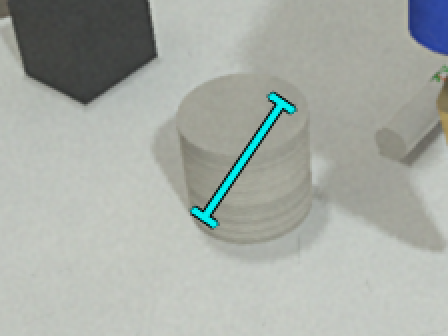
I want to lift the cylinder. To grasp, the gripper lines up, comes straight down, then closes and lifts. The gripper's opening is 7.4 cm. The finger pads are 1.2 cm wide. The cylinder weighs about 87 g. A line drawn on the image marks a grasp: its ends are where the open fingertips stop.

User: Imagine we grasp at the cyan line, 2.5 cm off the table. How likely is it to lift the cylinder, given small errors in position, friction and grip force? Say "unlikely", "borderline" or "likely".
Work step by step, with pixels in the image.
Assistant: Open fingertips: (204, 217) and (281, 103)
Way in: clear.
The fingers overlap it by 2.2 cm from their tips.
Width at the pads: 5.0 cm
Once gripped, the pads press on it head-on.
Weight: about 87 g
Center of mass: (246, 157), 0.1 cm horizontally from the middle of where it's gripped
The pads can hold that.
Answer: likely
